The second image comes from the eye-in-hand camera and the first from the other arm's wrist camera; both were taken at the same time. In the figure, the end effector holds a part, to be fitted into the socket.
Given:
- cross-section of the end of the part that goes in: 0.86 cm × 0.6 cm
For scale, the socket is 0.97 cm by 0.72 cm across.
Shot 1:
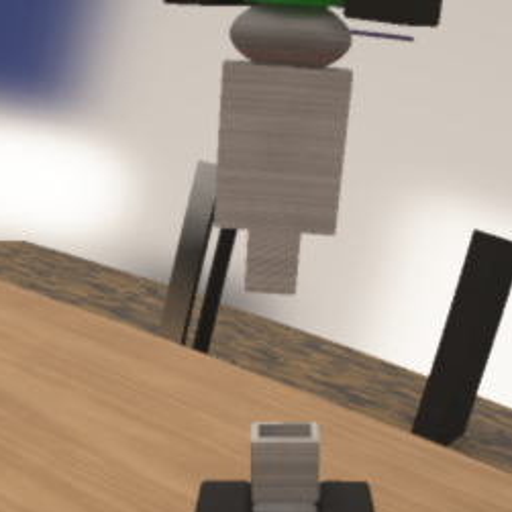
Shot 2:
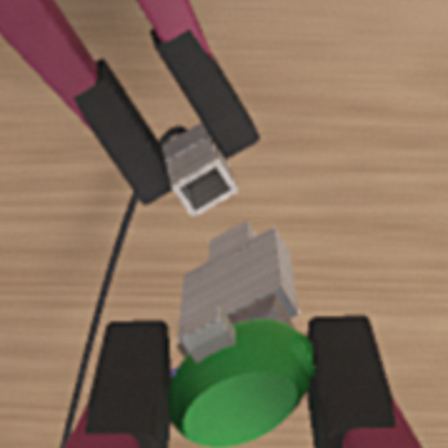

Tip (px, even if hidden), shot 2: x=236, y=241
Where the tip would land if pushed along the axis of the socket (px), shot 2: x=216, y=183
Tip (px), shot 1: x=270, y=287
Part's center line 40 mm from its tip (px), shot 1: x=289, y=53
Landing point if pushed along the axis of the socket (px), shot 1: x=270, y=430
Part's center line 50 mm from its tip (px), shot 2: x=238, y=362

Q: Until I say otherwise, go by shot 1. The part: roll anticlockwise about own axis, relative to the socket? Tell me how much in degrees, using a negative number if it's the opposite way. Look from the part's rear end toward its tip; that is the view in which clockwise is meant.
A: -0.5
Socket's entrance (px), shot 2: x=205, y=189

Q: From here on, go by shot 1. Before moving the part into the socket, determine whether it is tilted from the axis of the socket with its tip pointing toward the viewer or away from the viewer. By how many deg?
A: Away, 11.7°

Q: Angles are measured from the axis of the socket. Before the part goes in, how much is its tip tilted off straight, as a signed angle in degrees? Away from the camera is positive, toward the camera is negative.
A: +11.7°

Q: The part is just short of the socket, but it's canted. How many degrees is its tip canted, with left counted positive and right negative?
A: +4.0°

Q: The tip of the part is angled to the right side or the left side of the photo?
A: It is angled to the left side.

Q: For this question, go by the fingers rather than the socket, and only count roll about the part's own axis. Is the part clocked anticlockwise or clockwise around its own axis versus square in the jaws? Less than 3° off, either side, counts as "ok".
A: Anticlockwise
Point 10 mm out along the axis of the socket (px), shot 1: x=285, y=377
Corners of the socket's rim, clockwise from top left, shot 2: x=178, y=188, x=216, y=166, x=231, y=190, x=194, y=211
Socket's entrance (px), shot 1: x=285, y=430
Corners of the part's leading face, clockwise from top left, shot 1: x=247, y=279, x=294, y=282, x=294, y=295, x=245, y=291
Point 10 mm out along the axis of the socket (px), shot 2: x=212, y=209
